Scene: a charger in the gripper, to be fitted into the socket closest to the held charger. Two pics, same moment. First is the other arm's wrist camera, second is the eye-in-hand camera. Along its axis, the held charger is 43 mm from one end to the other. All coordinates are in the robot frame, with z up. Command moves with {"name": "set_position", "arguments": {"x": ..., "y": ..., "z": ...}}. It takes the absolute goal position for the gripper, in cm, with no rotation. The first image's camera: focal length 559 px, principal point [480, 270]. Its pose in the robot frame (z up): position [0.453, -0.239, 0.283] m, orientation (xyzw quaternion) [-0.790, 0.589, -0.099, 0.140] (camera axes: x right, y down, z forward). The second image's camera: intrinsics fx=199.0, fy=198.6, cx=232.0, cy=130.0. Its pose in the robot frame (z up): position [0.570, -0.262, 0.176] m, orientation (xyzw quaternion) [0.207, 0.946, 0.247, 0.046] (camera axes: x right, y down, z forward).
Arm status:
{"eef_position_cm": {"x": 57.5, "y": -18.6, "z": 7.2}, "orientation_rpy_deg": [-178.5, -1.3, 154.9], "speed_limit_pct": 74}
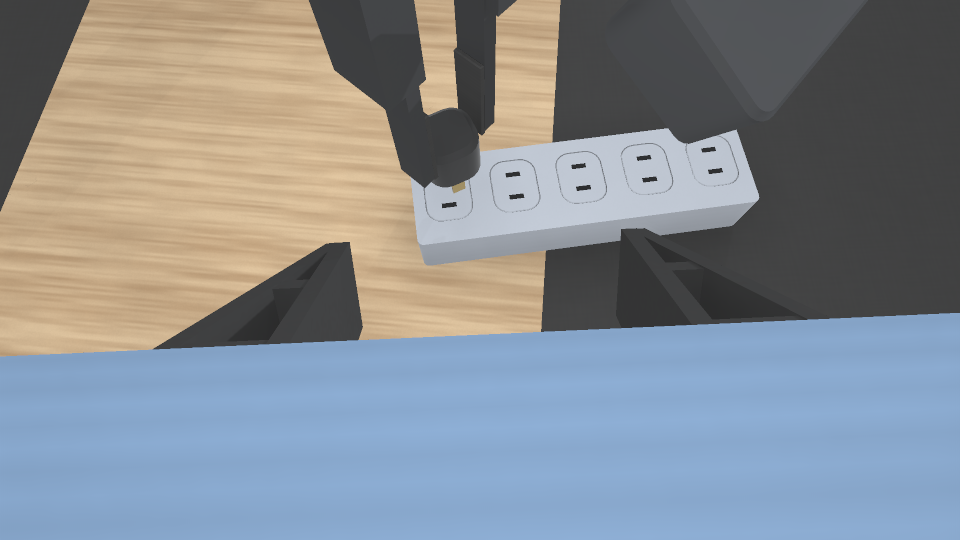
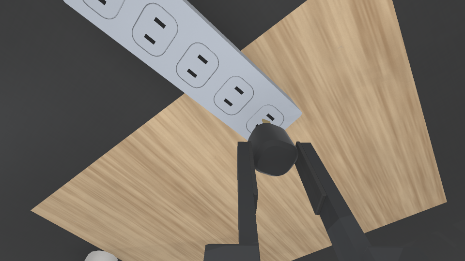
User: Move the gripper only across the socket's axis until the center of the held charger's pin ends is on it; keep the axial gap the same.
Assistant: {"name": "set_position", "arguments": {"x": 57.2, "y": -18.3, "z": 7.2}}
